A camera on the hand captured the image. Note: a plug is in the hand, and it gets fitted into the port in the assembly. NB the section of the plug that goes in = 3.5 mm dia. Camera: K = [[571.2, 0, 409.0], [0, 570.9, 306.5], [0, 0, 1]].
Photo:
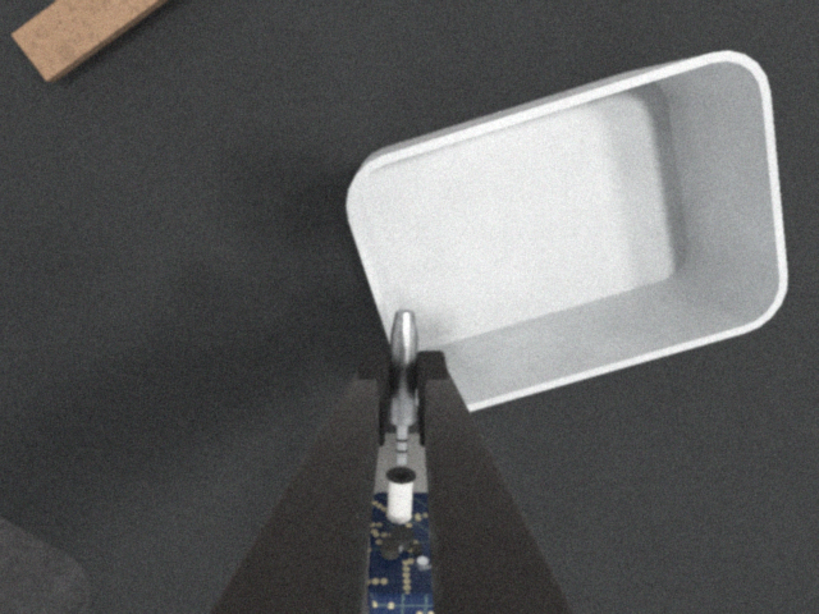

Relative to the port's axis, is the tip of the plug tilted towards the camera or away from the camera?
Towards
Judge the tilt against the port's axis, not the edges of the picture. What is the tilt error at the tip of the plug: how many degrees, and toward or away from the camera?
6.1° toward the camera
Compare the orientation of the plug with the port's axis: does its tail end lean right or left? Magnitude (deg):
Left, 1.2 deg
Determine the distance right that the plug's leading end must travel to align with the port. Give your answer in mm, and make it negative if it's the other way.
0.1
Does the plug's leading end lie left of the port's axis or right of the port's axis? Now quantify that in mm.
Left, 0.1 mm
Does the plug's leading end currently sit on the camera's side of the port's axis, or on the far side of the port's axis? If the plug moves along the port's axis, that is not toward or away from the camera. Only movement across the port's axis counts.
Camera's side
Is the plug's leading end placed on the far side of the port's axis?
No
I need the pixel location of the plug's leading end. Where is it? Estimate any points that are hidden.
[401, 463]
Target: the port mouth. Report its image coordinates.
[401, 475]
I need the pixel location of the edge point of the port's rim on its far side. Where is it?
[401, 471]
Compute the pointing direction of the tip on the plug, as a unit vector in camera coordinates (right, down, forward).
[-0.02, 0.98, 0.20]
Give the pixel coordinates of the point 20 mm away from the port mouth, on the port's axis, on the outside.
[403, 418]
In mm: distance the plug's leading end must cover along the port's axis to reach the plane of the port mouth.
6.6 mm
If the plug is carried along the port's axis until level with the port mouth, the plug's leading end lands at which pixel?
[400, 482]
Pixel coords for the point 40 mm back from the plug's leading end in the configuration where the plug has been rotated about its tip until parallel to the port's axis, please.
[406, 340]
